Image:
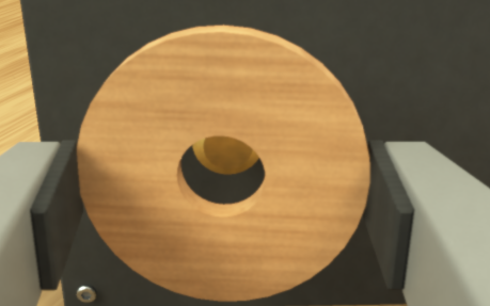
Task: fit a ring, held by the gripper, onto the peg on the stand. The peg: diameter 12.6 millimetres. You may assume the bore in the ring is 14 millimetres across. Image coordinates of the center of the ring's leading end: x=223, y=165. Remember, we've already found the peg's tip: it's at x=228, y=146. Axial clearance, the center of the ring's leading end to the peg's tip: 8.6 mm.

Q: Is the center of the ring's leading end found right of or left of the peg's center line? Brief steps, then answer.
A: Leading end at x=223, y=165, peg at x=228, y=146
Gap along the axis ≈ 8.6 mm
Pushed straight on, it lands at x=223, y=144
Its miss has a component of 4.7 px left
Scale that way ≈ 5.78 px/mm
Offset = 4.7 / 5.78 = 0.8 mm
Answer: left

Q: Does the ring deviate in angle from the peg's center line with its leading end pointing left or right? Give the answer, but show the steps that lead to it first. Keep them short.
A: Leading end at x=223, y=165
10 mm back along its center line: x=217, y=192
If it were straight, that would be at x=223, y=194
The difference has a component of 5.8 px left
At about 6.65 px/mm, that's 5.8 / 6.65 = 0.9 mm
Its back end leans asin(0.9 / 10) = 5° that way, so its leading end points right
Answer: right

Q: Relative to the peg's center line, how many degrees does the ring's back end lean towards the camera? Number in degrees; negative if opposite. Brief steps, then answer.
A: If it were straight, the ring would be seen about 26° from end-on
It's seen about 24° from end-on
Its back end leans 26 - 24 = 2° closer to the camera, so its leading end points farther from the camera
Answer: 2
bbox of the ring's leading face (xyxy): [83, 26, 367, 286]
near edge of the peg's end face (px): x=228, y=124
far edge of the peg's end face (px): x=228, y=169
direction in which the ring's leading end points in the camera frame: [0.08, -0.40, 0.91]
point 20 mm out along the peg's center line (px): x=229, y=201
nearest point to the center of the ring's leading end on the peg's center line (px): x=228, y=168
